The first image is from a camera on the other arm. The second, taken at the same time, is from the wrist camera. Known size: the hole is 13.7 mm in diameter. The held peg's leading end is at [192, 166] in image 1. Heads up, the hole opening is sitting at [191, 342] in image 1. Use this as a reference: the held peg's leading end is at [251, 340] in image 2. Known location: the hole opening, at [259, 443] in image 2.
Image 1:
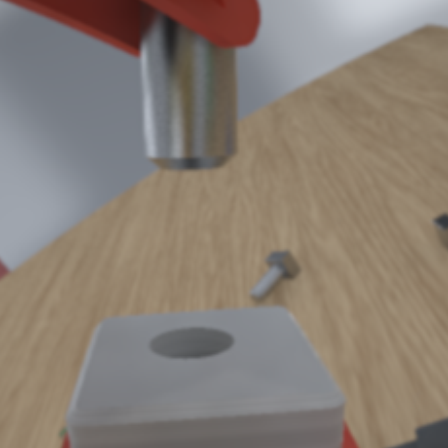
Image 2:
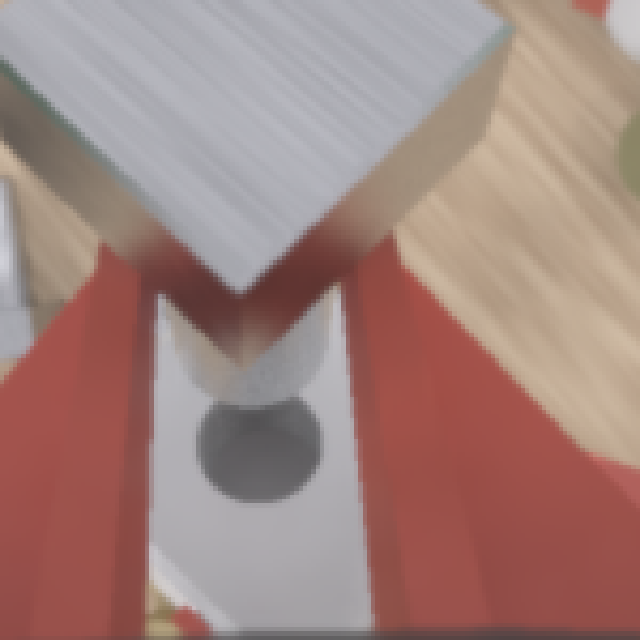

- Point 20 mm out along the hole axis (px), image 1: [184, 217]
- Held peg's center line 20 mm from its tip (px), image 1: [188, 33]
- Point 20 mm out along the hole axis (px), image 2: [246, 382]
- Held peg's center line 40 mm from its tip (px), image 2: [241, 104]
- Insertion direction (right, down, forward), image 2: [0.06, 0.55, 0.83]
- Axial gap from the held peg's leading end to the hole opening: 28 mm
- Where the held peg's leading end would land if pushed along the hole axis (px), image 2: [267, 432]
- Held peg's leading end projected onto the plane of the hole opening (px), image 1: [201, 340]

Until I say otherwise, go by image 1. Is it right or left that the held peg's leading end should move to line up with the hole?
Left

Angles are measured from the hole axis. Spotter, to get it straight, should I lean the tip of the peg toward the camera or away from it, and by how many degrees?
Toward the camera, 2.9°

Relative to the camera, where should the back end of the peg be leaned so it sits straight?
Away from the camera

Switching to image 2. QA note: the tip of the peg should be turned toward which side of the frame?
Right

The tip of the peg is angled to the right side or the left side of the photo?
It is angled to the left side.
